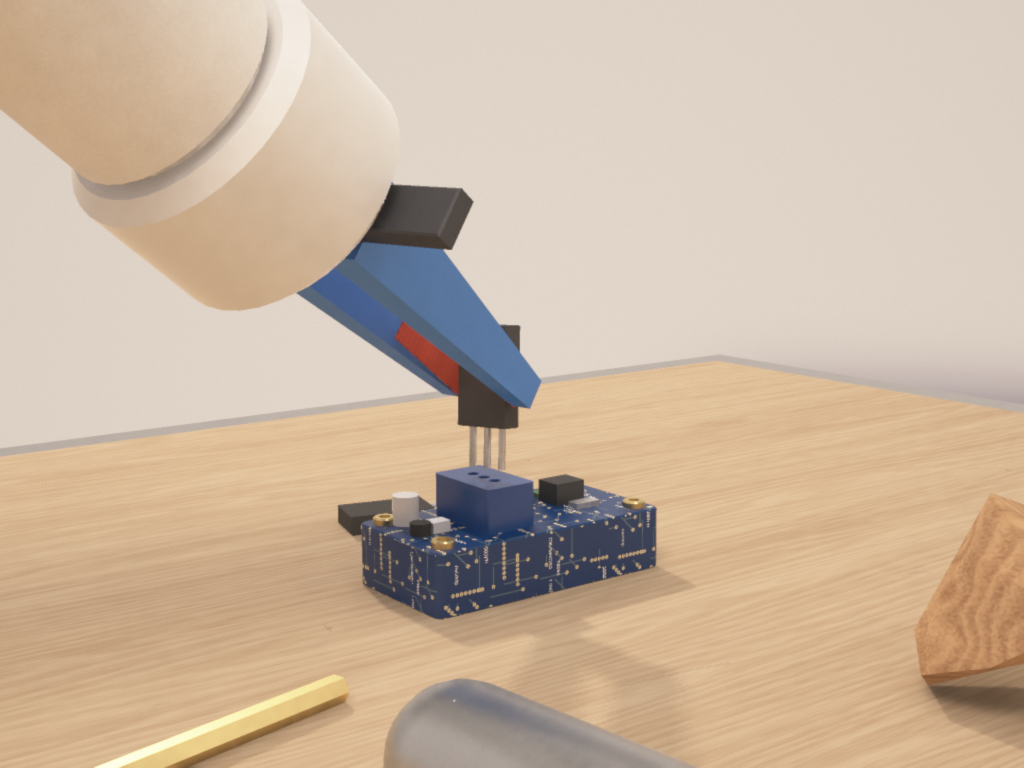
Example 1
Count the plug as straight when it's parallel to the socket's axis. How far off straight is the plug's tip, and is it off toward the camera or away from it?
7°, toward the camera

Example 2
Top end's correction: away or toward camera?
toward

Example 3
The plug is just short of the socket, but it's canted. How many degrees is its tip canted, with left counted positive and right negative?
+2°

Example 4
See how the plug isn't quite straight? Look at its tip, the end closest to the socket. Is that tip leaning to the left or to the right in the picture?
Left

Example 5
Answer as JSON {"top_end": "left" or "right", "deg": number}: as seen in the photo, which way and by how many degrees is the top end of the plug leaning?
{"top_end": "right", "deg": 2}

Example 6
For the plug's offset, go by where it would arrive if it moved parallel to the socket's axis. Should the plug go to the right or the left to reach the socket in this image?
The left
